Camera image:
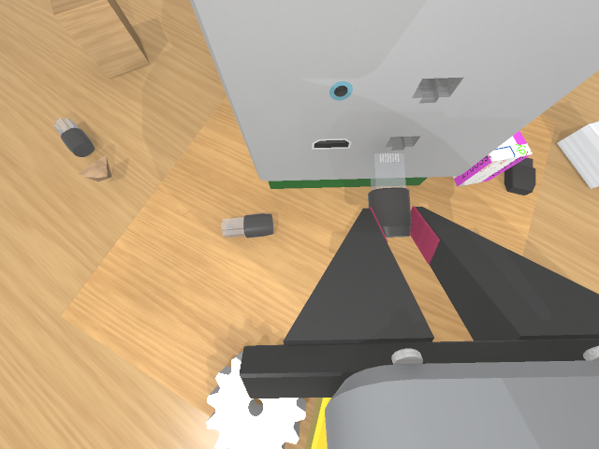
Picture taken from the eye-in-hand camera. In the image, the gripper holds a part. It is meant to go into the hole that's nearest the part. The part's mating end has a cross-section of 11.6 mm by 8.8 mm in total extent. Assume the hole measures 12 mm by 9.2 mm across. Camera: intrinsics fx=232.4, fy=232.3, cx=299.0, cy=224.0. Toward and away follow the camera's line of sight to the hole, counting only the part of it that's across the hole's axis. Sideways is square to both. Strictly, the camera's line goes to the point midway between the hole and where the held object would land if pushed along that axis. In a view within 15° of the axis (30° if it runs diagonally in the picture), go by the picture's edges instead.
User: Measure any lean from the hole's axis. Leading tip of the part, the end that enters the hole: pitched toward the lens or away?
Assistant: Toward the lens

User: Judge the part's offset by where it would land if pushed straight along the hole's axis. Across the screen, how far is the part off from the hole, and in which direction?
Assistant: 6.8 mm to the left

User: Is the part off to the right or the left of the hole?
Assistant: It's off to the left.

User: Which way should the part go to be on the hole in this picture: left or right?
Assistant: right

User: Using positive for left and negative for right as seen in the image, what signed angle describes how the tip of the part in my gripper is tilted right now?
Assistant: -5°

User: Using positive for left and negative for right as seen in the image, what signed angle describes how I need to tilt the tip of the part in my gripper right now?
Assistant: 5°
